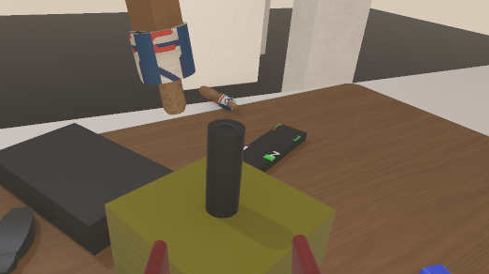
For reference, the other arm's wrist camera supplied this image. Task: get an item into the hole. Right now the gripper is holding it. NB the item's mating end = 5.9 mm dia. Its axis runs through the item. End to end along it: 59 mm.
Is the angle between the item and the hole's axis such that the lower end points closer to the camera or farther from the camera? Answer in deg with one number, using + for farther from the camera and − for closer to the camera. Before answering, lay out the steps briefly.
Lower end at (176, 111)
20 mm back along its center line: (158, 31)
If it were straight, that would be at (174, 32)
The difference has a component of 1.2 px farther from the camera
At about 1.04 px/mm, that's 1.2 / 1.04 = 1.2 mm
Its back end leans asin(1.2 / 20) = 3° that way, so its lower end points closer to the camera
Answer: -3
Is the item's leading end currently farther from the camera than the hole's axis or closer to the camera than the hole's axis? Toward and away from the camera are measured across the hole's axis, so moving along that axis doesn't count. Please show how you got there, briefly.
Lower end at (176, 111), hole at (226, 127)
Gap along the axis ≈ 19.1 mm
Pushed straight in, it lands at (177, 172)
Its miss has a component of 45.7 px closer to the camera
Scale that way ≈ 1.52 px/mm
Offset = 45.7 / 1.52 = 30.1 mm
Answer: closer
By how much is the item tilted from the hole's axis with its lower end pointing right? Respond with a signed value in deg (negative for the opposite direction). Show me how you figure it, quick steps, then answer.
Lower end at (176, 111)
20 mm back along its center line: (158, 31)
If it were straight, that would be at (174, 32)
The difference has a component of 16.1 px left
At about 4.33 px/mm, that's 16.1 / 4.33 = 3.7 mm
Its back end leans asin(3.7 / 20) = 11° that way, so its lower end points right
Answer: +11
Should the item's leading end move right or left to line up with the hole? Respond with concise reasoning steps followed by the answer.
Lower end at (176, 111), hole at (226, 127)
Gap along the axis ≈ 19.1 mm
Pushed straight in, it lands at (177, 172)
Its miss has a component of 47.3 px left
Scale that way ≈ 3.09 px/mm
Offset = 47.3 / 3.09 = 15.3 mm
Answer: right
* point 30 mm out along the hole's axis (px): (231, 42)
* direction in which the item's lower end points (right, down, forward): [0.14, 0.87, 0.47]
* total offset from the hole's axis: 33.7 mm
